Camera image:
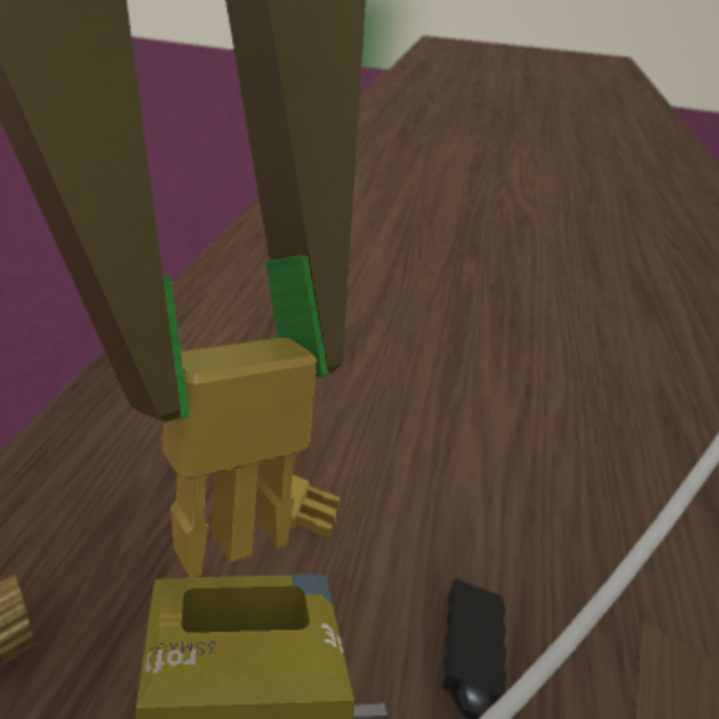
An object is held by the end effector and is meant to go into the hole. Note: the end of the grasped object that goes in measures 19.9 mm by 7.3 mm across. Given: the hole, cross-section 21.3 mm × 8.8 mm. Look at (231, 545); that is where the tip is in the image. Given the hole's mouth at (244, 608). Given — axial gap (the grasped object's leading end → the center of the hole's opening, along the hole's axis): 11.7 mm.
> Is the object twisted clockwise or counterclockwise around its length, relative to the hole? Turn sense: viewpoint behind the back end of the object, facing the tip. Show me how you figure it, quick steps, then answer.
Across its tip, its midline runs from (181, 562) to (276, 530)
Matched to the hole, that would run from (177, 544) to (284, 547)
So it's rolled about 26° counterclockwise
Answer: Counterclockwise
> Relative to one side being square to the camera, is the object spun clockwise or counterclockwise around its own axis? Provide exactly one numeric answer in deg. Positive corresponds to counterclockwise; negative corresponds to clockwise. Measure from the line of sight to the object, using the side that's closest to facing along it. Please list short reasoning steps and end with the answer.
Across its tip, its midline runs from (181, 562) to (276, 530)
Square to the camera, that would run from (177, 541) to (284, 549)
So it's rolled about 29° counterclockwise
Answer: 29
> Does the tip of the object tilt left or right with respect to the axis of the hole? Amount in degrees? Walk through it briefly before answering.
Tip at (231, 545)
30 mm back along its center line: (242, 375)
If it were straight, that would be at (231, 375)
The difference has a component of 10.8 px right
At about 6.21 px/mm, that's 10.8 / 6.21 = 1.7 mm
Its back end leans asin(1.7 / 30) = 3° that way, so its tip points left
Answer: Left, 3°
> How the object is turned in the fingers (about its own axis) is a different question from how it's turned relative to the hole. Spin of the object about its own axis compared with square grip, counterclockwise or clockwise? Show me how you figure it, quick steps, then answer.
Across its tip, its midline runs from (181, 562) to (276, 530)
Square in the fingers, that would run from (182, 564) to (274, 528)
So it's rolled about 4° clockwise
Answer: Clockwise
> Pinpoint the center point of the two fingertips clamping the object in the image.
(241, 392)
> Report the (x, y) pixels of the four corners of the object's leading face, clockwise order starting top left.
(172, 546), (266, 517), (287, 544), (189, 578)
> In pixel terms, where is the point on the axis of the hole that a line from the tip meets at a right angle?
(245, 545)
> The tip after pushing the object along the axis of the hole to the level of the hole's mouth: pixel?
(230, 608)
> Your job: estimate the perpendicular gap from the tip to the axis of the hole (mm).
2.4 mm
